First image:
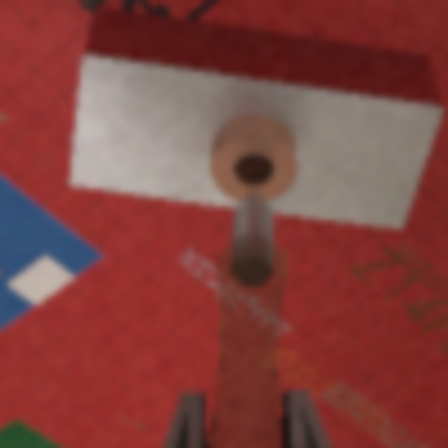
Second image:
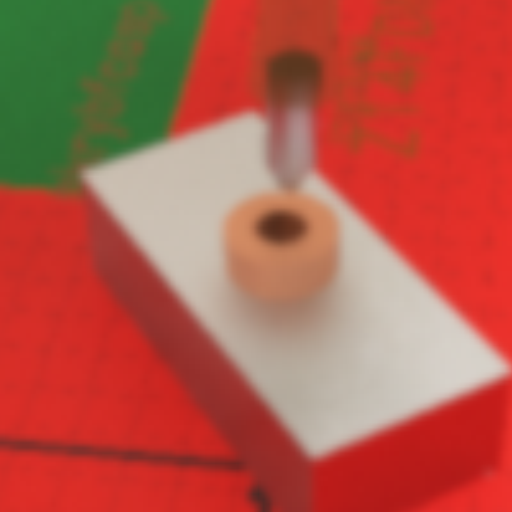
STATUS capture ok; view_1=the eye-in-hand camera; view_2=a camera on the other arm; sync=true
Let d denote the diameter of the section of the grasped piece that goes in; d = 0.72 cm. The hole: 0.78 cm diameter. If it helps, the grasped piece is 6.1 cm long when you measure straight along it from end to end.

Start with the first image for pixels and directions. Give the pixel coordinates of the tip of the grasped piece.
(254, 198)
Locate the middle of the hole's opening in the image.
(254, 169)
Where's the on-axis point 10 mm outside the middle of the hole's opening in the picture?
(254, 202)
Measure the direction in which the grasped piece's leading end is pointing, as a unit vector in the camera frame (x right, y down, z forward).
[0.04, -0.57, 0.82]
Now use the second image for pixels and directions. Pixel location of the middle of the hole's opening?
(281, 226)
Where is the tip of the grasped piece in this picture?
(288, 183)
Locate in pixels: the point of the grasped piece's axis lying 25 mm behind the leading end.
(297, 28)
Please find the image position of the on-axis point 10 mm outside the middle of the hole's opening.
(280, 170)
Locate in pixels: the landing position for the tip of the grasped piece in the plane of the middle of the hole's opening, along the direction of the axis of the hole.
(289, 222)
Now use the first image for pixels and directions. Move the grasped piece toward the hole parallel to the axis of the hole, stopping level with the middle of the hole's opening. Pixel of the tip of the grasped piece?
(253, 176)
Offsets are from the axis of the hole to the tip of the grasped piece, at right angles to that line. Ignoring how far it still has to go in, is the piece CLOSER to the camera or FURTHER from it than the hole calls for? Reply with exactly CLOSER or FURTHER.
FURTHER
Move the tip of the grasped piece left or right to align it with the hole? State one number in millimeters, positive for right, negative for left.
0.1
